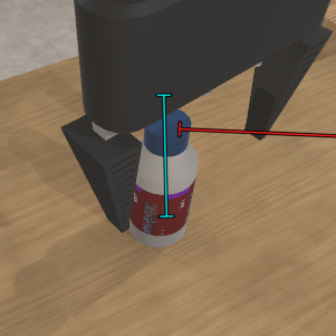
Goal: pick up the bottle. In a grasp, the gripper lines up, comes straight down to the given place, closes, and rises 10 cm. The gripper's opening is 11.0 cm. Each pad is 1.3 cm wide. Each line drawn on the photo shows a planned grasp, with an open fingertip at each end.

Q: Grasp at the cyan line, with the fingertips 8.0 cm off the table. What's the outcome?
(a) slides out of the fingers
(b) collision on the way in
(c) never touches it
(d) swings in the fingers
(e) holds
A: e
